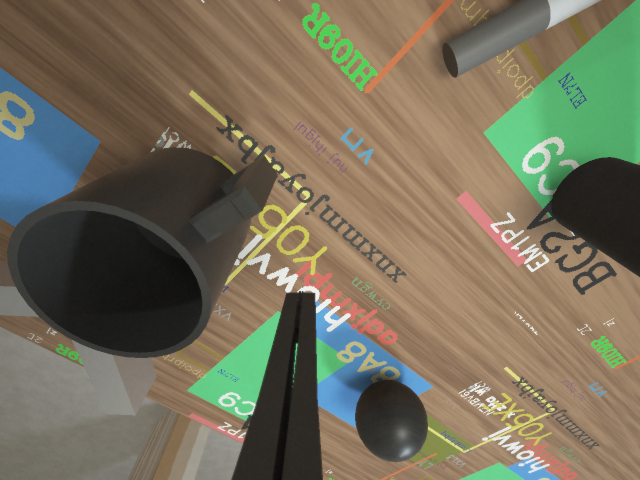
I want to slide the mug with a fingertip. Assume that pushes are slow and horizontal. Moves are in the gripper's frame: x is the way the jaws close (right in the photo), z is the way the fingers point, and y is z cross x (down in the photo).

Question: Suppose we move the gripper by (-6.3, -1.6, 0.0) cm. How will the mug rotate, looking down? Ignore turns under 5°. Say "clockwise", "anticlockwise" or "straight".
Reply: straight
